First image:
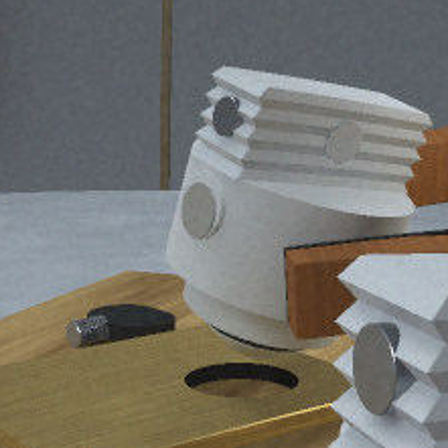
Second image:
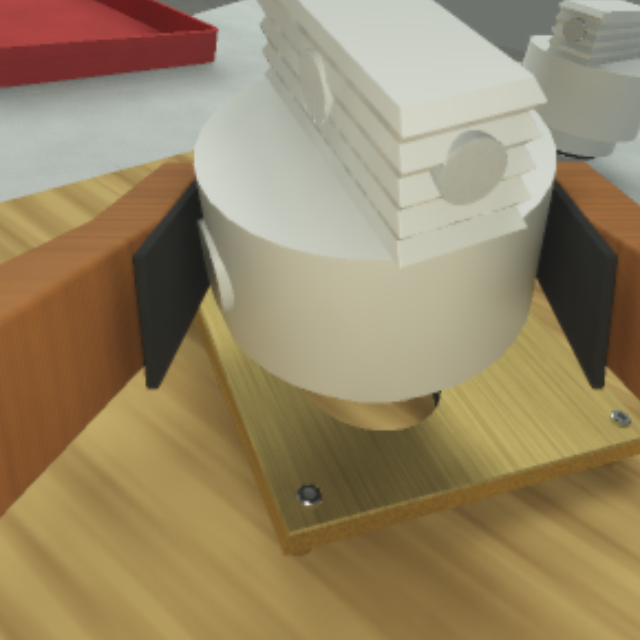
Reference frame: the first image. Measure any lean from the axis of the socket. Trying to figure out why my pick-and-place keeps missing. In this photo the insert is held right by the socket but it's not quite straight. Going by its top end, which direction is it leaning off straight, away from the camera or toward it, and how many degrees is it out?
Toward the camera, 9.0°
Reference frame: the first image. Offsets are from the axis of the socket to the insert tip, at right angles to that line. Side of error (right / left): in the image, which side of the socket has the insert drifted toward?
Right
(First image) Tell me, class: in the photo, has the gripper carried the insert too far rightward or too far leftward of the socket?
It has carried it too far rightward.
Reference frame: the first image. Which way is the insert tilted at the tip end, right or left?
Left
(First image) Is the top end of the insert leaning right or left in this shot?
Right.
